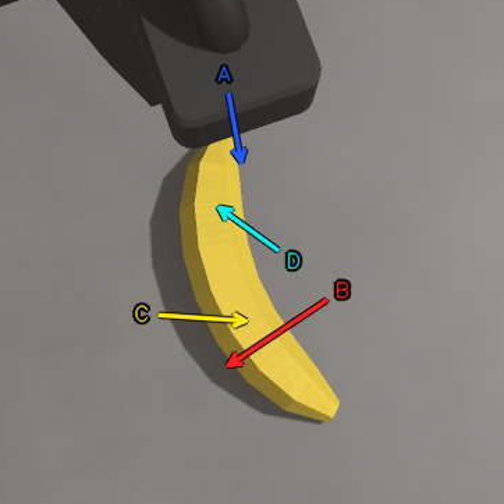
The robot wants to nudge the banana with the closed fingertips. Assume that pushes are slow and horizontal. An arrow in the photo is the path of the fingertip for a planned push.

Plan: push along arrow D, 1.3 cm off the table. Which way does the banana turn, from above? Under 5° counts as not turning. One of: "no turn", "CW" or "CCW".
CCW
